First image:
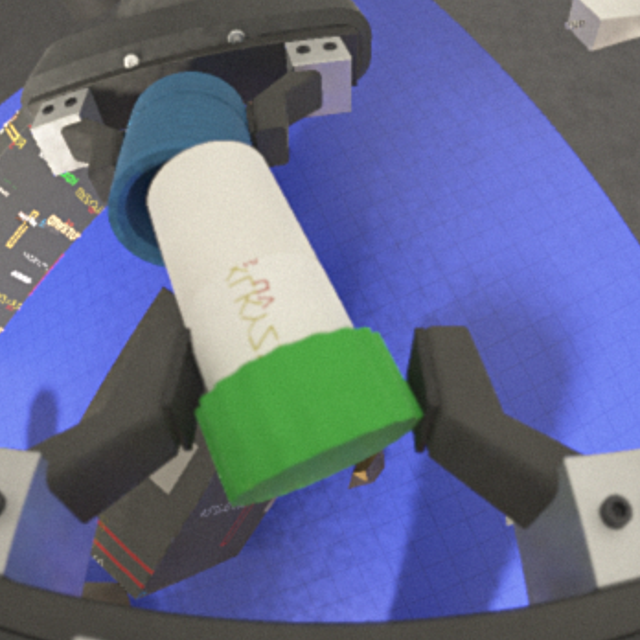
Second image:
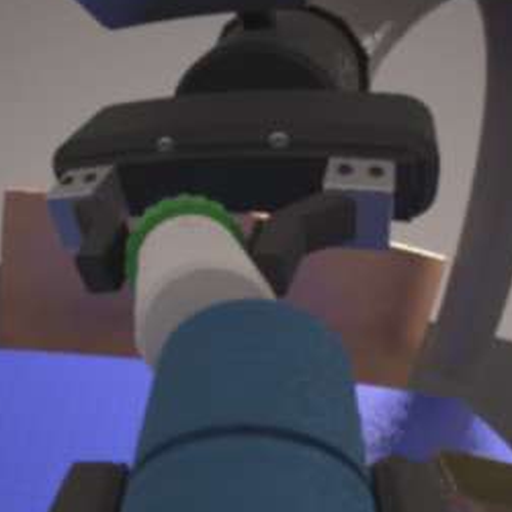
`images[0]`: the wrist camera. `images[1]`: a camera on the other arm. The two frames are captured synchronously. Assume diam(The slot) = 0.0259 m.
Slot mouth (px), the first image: (183,214)
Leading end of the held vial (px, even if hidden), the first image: (207,187)
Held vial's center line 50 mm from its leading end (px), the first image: (308,420)
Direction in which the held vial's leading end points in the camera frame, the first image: [-0.41, -0.83, 0.37]
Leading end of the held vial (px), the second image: (209,332)
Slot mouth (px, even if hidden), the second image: (254,382)
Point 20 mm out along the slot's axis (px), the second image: (257,316)
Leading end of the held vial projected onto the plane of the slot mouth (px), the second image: (207,345)
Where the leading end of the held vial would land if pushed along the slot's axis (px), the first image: (207,177)

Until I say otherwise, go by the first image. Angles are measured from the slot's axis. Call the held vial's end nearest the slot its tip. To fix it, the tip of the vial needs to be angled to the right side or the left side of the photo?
It needs to be angled to the right side.

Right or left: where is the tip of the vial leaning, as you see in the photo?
left

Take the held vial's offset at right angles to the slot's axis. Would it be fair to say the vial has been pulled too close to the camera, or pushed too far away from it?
pulled

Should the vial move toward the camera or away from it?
away

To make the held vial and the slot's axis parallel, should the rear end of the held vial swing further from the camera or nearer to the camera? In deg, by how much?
Nearer, 8°

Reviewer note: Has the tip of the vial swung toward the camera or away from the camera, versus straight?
The tip has swung 8° toward the camera.

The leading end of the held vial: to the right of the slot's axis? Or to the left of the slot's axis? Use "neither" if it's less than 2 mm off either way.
Right

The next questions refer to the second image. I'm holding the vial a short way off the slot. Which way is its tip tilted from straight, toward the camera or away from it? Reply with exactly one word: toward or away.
toward

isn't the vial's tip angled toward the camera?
yes

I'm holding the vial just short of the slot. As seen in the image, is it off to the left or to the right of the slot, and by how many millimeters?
To the left, 8.3 mm

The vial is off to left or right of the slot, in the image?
Left
